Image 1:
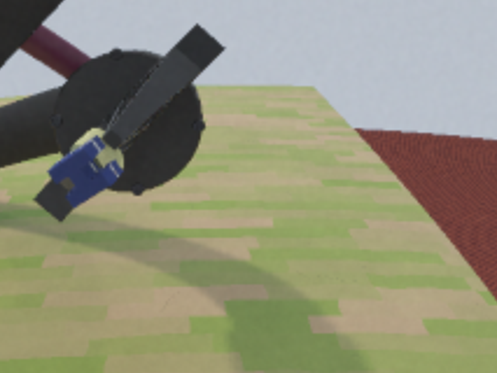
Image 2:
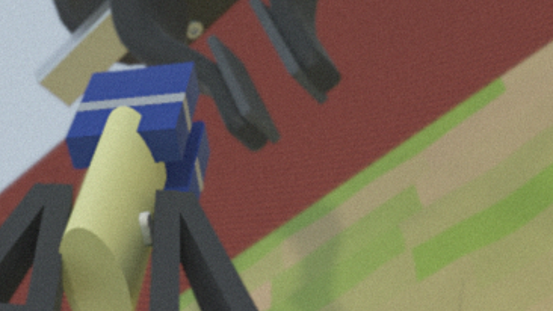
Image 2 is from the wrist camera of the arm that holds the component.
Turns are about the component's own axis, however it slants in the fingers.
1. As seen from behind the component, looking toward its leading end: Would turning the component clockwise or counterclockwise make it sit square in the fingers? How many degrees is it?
clockwise, 15°
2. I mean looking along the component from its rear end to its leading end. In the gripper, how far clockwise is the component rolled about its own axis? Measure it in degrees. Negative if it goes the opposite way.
-15
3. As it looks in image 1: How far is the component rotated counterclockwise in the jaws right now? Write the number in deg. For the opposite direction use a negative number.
-15
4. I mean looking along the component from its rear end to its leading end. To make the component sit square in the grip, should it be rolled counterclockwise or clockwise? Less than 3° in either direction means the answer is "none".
clockwise
